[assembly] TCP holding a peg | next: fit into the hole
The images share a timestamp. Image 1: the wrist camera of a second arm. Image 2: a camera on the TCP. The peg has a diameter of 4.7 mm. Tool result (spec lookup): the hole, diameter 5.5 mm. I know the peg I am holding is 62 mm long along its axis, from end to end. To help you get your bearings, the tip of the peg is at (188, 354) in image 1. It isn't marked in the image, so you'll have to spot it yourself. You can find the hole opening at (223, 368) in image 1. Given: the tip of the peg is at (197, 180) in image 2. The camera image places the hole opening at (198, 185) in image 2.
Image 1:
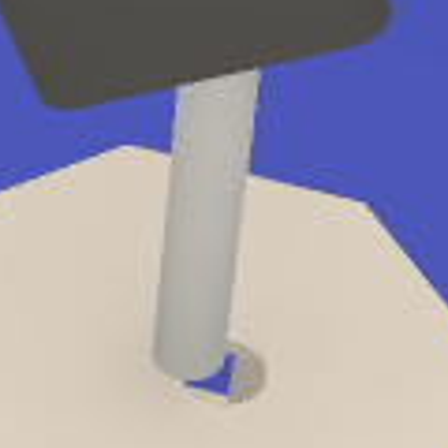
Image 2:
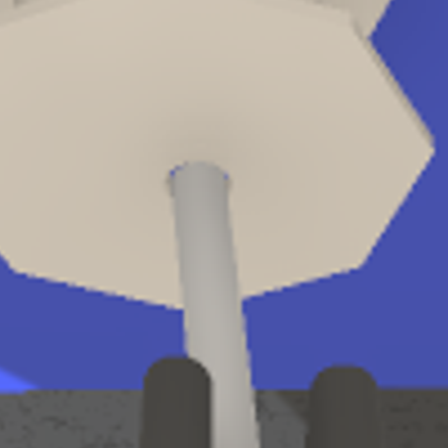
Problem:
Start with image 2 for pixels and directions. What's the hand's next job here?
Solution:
Tilt the peg's rear end 7° to the left, pivoting on its leading end. Move the peg 2 mm away from the viewer. Then guide it straight in.
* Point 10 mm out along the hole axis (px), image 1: (239, 268)
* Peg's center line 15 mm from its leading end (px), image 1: (207, 179)
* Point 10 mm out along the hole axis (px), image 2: (194, 279)
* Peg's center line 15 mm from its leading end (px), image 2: (214, 326)
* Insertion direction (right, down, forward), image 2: [0.06, -0.69, 0.73]
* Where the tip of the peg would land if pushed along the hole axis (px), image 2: (198, 167)
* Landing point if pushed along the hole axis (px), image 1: (186, 368)
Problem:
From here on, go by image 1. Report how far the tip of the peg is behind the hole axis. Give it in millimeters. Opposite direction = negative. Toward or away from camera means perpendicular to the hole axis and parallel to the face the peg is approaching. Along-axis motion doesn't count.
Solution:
0
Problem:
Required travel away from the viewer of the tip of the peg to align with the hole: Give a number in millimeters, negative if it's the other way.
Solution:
0
